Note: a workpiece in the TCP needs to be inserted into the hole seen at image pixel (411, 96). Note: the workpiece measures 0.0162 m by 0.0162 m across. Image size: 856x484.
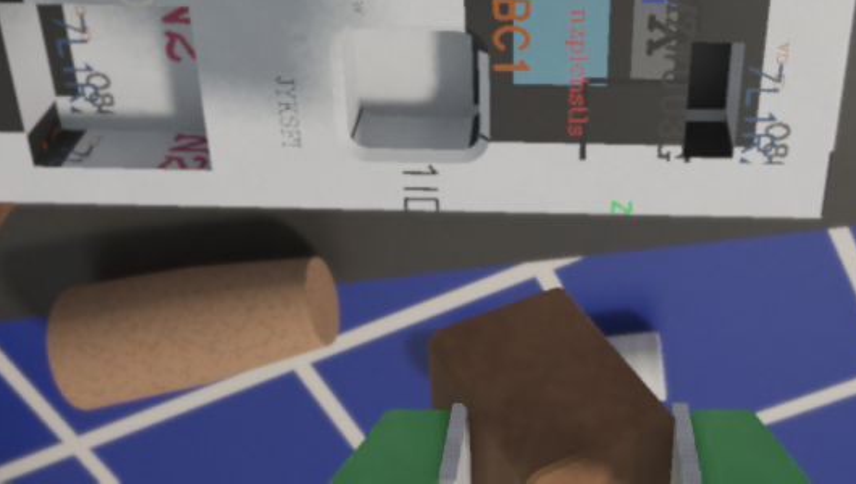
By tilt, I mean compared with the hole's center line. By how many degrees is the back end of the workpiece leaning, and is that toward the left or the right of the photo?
30°, toward the right.

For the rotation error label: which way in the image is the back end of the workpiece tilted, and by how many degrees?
Right, 30°

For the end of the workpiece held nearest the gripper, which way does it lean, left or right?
right

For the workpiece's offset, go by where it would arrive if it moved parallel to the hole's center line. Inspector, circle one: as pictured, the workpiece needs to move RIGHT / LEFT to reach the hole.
Left

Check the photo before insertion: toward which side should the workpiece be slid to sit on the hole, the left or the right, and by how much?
The left, 15.7 mm

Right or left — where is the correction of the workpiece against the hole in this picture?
Left

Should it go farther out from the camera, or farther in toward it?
Farther in toward the camera, 4.6 mm.
